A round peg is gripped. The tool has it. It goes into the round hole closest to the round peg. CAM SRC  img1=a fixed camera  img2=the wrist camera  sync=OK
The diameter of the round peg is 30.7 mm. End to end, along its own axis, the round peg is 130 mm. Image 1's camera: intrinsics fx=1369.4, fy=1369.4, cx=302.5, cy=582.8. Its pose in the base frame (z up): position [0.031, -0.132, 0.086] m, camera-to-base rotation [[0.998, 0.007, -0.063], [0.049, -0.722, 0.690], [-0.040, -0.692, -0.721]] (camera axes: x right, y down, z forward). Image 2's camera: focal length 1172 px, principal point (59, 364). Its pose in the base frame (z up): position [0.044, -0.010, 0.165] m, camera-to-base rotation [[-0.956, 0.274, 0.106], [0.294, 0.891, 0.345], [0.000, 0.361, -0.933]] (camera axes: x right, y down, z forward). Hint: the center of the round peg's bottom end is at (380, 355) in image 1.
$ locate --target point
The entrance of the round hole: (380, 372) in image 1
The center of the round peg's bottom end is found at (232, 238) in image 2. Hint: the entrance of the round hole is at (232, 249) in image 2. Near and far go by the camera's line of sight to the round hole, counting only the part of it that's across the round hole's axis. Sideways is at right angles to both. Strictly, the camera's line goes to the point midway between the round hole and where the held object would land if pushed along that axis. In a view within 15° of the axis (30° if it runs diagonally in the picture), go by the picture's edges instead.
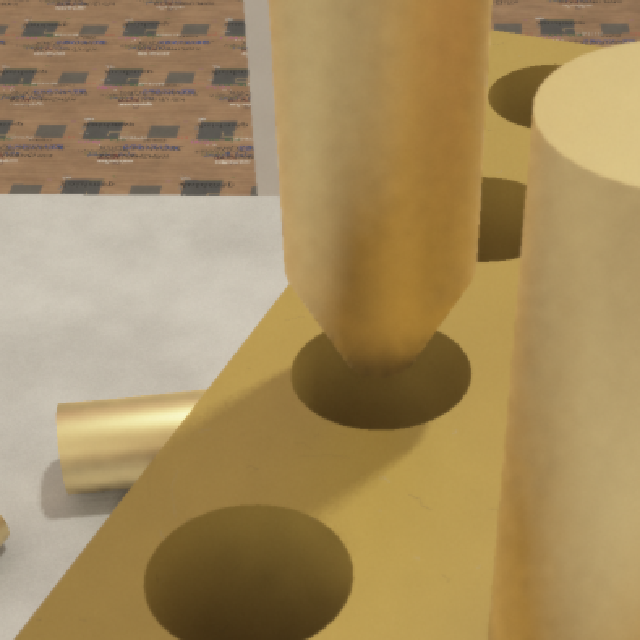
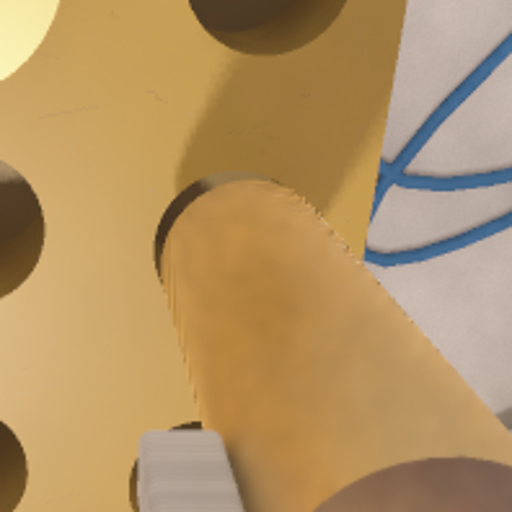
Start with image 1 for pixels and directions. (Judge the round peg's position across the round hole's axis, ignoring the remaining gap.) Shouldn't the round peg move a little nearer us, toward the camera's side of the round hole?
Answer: No
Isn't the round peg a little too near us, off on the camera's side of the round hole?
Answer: Yes
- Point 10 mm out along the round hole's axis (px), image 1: (380, 324)
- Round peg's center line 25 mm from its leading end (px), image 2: (252, 275)
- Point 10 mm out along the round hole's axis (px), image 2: (240, 263)
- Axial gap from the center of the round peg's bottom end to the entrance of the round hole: 6.6 mm
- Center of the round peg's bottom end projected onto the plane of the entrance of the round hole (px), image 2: (228, 229)
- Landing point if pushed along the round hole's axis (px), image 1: (380, 386)
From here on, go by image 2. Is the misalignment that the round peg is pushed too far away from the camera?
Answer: No
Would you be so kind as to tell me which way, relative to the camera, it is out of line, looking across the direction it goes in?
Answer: Toward the camera
